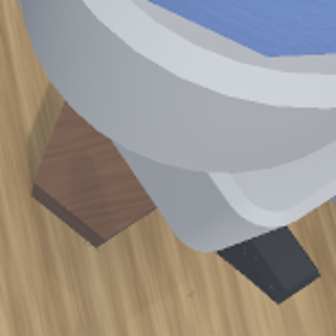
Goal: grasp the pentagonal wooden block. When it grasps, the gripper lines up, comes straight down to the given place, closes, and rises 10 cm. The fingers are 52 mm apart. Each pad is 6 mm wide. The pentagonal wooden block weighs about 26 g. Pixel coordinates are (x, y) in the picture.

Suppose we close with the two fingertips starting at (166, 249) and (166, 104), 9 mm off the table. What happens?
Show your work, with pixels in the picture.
Way in: clear.
The fingers overlap it by 19 mm from their tips.
They meet a corner or a slope.
That's too steep for friction to hold.
Answer: It slips out as the fingers close.
